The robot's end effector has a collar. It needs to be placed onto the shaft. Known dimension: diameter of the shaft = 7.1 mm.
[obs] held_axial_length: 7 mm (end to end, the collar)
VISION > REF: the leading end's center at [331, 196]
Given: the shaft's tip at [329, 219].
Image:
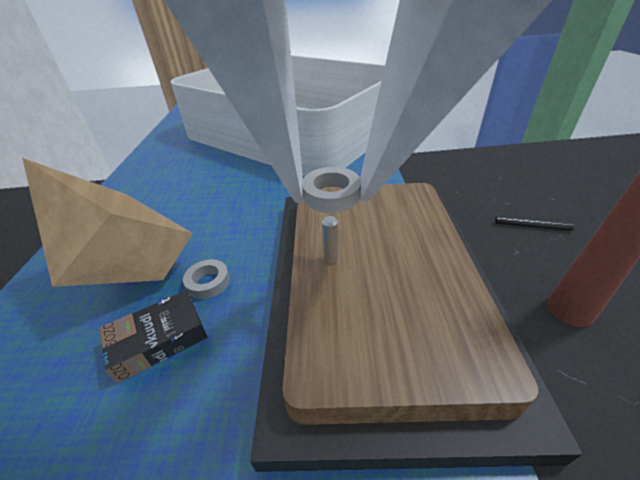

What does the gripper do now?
It's lined up and straight, so push it straight on.
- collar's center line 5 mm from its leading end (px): [331, 186]
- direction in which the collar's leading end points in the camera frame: [0.05, 0.74, 0.67]
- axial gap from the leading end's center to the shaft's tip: 12 mm
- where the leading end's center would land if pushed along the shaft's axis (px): [332, 219]
